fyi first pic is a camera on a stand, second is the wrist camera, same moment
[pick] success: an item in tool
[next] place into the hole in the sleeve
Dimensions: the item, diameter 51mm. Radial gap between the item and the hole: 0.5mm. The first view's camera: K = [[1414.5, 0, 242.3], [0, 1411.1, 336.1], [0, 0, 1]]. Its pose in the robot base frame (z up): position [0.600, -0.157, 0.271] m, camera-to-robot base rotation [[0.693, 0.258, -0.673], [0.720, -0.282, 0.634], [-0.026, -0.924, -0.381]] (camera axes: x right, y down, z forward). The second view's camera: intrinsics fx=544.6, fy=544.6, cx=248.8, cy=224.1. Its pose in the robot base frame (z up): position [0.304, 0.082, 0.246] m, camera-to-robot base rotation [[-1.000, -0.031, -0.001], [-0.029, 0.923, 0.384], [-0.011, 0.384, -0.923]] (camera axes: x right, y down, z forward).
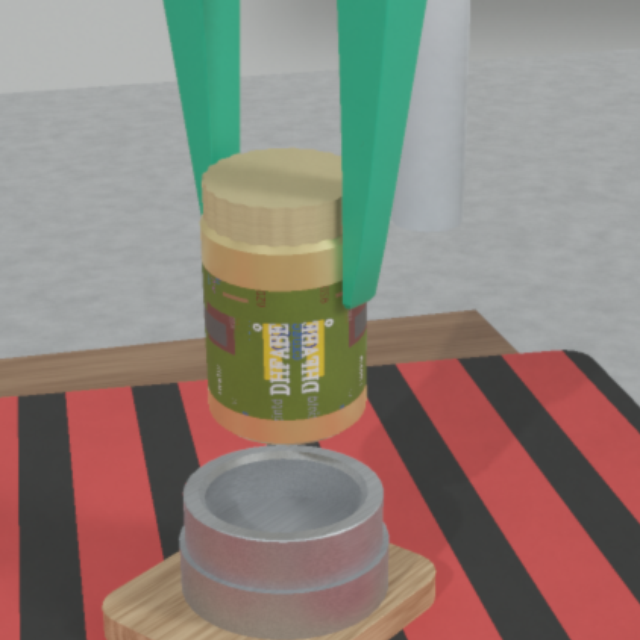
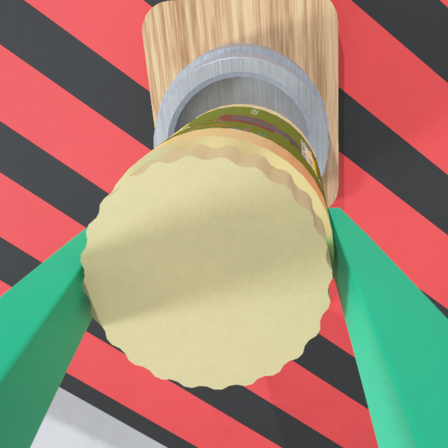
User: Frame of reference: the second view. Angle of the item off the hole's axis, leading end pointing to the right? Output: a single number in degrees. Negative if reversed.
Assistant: 4
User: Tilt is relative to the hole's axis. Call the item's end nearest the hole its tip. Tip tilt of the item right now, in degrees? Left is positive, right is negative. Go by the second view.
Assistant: -4°
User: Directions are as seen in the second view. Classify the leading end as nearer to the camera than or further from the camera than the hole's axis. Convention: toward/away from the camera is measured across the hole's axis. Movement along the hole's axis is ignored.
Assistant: Further
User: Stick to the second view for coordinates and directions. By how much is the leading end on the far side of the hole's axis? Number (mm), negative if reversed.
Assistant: 4
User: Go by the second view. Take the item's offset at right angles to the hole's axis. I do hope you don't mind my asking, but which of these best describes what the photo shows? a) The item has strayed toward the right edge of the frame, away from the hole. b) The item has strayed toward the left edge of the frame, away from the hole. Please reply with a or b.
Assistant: a
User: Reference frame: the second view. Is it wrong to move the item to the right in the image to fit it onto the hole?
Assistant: Yes
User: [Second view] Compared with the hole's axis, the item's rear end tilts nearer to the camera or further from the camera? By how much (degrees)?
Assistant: 4° nearer
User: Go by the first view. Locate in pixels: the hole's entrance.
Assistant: [283, 489]
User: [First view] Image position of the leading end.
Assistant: [287, 406]
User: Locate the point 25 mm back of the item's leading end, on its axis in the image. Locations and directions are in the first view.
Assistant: [286, 338]
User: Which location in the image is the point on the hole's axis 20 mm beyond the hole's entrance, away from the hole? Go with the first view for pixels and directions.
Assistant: [282, 435]
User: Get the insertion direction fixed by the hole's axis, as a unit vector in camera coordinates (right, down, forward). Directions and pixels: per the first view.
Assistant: [0.03, 0.92, 0.38]
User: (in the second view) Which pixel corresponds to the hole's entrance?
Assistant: [241, 148]
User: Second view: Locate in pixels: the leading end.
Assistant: [242, 181]
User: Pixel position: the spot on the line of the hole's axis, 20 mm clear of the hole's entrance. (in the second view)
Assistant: [239, 163]
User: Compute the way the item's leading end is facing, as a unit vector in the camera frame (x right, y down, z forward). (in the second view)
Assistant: [0.08, -0.31, 0.95]
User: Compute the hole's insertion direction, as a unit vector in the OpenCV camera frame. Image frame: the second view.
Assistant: [0.01, -0.38, 0.92]
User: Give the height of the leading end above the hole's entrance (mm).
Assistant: 29
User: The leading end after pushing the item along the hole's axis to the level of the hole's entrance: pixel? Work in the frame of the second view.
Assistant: [244, 158]
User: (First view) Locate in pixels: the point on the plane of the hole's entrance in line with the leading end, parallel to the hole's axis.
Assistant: [288, 484]
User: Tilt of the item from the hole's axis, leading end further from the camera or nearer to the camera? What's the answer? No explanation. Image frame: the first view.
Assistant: Further
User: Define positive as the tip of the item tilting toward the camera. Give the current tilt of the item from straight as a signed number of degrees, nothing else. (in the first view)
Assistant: -6
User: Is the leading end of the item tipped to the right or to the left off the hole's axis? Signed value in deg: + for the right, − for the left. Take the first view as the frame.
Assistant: 0
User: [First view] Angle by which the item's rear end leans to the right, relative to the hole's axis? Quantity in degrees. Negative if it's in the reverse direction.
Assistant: 0
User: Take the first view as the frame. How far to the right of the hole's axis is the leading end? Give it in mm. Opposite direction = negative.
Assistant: 2
